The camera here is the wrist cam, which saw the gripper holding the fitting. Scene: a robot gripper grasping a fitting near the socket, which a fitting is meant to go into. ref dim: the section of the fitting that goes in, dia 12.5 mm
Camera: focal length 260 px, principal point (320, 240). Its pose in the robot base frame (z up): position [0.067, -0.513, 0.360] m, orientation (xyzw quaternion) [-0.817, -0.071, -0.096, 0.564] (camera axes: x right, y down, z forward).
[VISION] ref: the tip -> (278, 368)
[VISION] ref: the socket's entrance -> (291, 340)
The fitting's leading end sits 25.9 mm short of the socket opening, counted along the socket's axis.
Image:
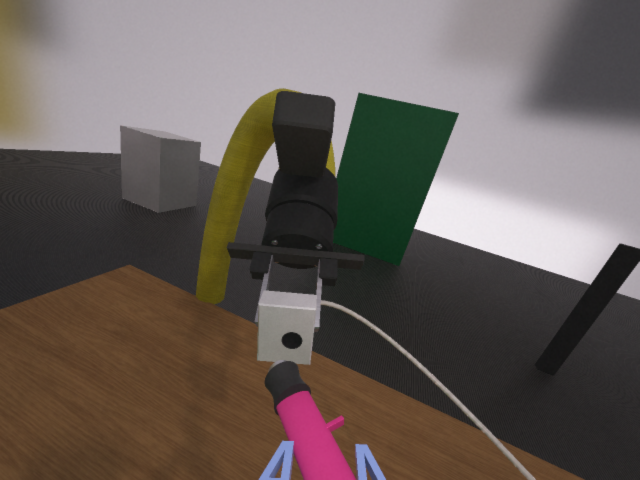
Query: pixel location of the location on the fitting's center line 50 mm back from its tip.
(321, 460)
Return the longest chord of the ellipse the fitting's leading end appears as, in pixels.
23 px
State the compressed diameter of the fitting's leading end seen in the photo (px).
15 px
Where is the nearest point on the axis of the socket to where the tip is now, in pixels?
(287, 373)
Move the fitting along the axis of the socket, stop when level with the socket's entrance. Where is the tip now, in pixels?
(284, 336)
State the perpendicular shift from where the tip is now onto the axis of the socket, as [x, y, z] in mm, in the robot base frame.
[5.1, 0.0, -1.9]
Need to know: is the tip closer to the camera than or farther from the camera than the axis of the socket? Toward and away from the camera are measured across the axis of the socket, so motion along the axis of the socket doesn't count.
closer
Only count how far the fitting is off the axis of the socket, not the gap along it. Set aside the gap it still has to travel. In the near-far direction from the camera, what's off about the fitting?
It's too near the camera.
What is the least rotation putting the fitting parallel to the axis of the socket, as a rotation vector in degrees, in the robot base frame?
[6, -1, -27]
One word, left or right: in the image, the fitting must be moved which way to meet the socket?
right
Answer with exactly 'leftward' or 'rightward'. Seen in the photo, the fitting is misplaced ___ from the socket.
leftward
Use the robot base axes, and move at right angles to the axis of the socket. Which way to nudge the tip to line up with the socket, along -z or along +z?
-z
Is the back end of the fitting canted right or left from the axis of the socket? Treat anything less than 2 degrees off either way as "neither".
right
